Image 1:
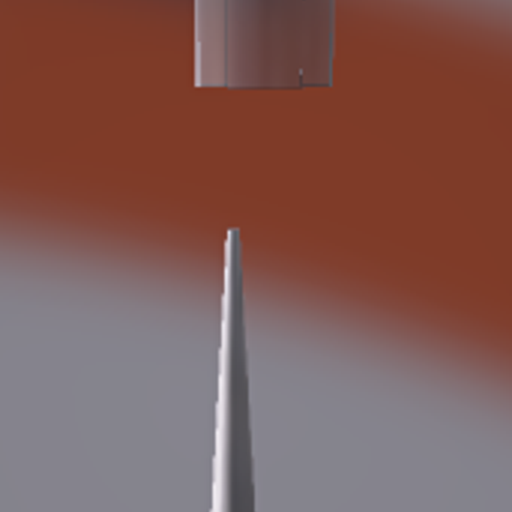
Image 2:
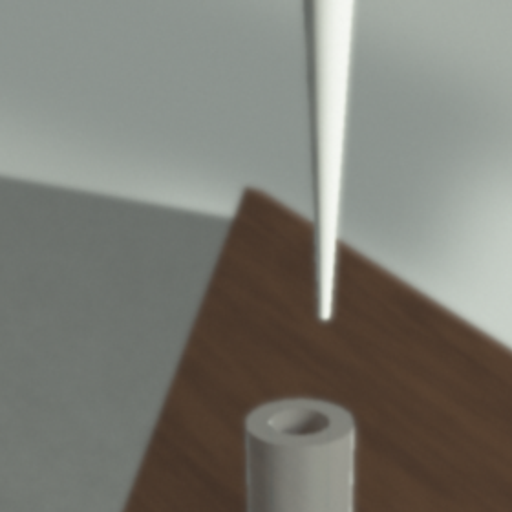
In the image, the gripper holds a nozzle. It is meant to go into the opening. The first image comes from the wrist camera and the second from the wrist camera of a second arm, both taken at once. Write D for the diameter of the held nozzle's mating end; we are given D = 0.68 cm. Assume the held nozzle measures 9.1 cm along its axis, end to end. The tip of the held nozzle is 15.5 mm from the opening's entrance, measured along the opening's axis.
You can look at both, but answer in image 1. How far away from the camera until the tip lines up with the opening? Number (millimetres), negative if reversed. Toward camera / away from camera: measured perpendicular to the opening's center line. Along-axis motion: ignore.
-1
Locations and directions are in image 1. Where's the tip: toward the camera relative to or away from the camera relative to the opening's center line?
away
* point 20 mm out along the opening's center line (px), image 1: (263, 270)
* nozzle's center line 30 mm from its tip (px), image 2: (326, 67)
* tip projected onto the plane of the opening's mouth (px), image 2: (322, 426)
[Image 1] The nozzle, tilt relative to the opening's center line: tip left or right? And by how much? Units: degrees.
0°
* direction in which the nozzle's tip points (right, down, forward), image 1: [0.00, -0.97, -0.25]
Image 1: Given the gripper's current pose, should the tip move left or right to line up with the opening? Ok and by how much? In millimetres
right, 3 mm
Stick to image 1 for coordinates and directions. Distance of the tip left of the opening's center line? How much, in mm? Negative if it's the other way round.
3
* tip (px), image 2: (324, 316)
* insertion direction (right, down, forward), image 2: [0.00, 0.89, 0.45]
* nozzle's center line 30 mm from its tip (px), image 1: (233, 486)
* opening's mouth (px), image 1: (264, 86)
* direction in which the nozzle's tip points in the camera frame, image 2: [0.00, 0.89, 0.45]
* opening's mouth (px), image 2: (299, 421)
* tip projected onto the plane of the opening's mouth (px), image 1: (233, 85)
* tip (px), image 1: (233, 229)
